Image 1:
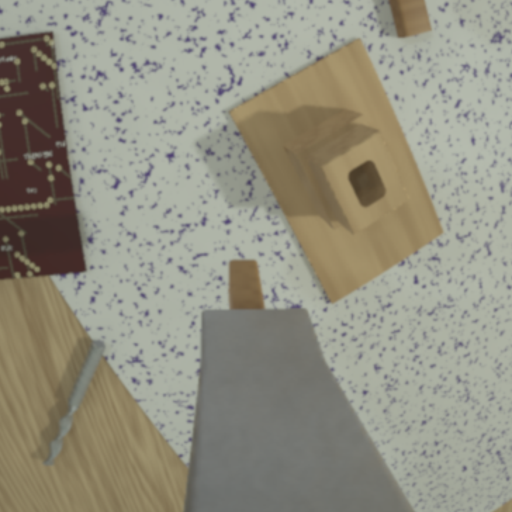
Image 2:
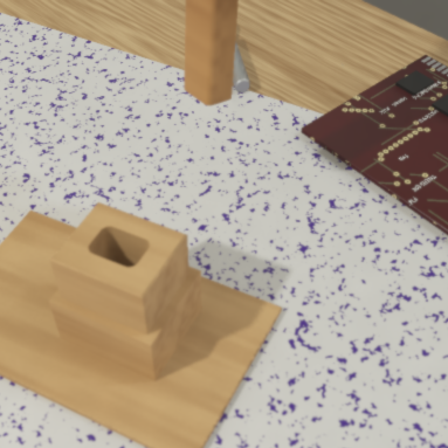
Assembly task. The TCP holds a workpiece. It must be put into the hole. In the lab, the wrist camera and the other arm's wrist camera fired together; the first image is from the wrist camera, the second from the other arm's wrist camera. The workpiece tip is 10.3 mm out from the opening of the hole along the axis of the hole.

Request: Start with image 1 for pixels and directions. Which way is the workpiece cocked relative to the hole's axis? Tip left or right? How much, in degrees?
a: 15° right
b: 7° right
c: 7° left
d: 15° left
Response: b
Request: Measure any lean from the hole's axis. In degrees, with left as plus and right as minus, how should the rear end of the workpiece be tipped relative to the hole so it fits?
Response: -7°
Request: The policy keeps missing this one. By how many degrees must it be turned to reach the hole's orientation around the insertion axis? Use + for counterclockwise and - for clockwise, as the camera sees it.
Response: 28°
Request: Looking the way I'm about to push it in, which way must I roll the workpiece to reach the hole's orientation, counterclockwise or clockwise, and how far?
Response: Counterclockwise, 28°.
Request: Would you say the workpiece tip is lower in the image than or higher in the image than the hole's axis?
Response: lower
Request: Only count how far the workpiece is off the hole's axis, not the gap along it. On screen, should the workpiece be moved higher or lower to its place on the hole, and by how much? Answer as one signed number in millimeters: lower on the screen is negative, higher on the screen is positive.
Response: +19.7 mm
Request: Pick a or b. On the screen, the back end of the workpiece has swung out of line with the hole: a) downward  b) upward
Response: a
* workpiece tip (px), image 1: [242, 277]
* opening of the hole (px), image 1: [367, 184]
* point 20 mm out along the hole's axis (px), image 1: [400, 204]
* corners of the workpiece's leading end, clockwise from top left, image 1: [228, 259], [257, 259], [256, 295], [228, 295]
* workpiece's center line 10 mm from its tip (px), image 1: [245, 299]
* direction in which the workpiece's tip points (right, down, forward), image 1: [0.00, -0.27, 0.96]
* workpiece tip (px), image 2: [207, 93]
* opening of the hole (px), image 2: [118, 246]
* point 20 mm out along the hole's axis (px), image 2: [107, 173]
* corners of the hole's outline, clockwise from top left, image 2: [105, 224], [153, 242], [132, 269], [84, 250]
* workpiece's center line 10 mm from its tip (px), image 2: [209, 48]
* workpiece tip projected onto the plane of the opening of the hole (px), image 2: [207, 130]
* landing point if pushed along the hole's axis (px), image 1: [235, 262]
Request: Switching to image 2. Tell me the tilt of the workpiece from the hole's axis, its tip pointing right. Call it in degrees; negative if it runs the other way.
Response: -3
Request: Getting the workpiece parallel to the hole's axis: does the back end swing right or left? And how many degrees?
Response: 3° left
